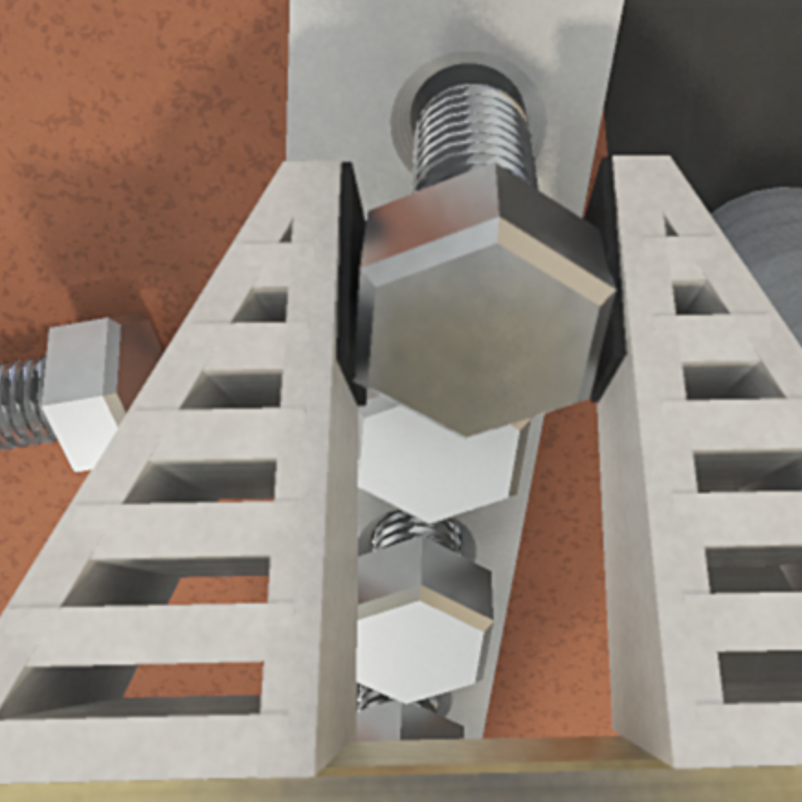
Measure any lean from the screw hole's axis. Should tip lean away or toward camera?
away
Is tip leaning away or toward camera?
toward
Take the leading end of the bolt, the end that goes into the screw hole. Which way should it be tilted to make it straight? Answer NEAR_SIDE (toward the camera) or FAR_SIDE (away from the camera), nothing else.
FAR_SIDE
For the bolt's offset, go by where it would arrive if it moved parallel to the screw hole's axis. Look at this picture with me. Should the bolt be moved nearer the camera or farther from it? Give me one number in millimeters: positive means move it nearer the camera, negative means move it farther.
-0.7 mm
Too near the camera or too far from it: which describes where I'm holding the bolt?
Too near the camera.
